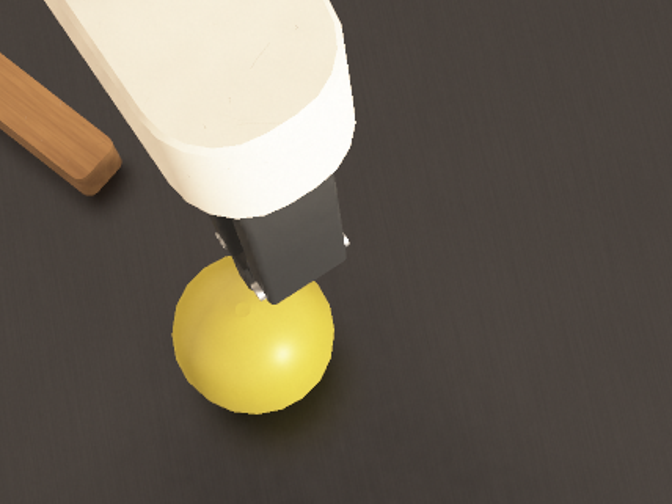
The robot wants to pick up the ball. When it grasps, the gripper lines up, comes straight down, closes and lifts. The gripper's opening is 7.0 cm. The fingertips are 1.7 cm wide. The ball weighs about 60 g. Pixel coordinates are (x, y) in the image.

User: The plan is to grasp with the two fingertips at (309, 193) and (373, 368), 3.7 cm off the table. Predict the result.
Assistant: A finger catches its edge, and pushes it aside.
